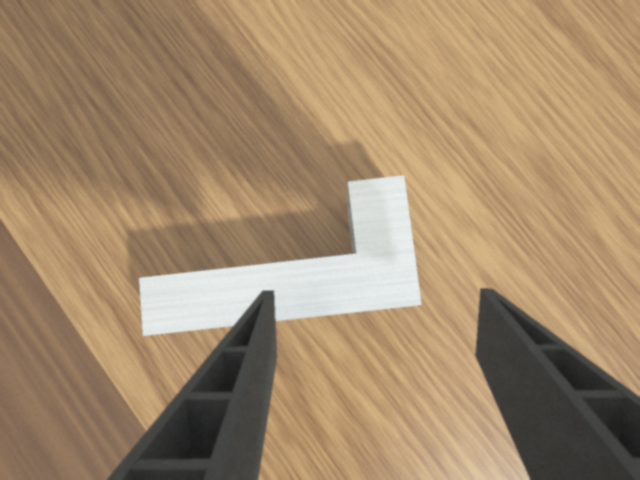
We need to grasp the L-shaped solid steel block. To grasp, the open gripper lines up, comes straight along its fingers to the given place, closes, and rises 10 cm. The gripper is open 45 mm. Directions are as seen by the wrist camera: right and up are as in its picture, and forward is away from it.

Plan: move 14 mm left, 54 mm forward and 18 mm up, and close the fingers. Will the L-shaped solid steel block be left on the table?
Yes

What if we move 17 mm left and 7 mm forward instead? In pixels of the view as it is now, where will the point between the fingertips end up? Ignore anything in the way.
[300, 319]

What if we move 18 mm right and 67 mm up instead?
[457, 24]

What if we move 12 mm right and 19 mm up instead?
[429, 240]

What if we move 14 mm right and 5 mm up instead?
[440, 300]

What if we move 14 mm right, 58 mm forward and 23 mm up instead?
[401, 228]

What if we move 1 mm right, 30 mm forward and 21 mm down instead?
[368, 382]

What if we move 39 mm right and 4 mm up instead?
[548, 304]
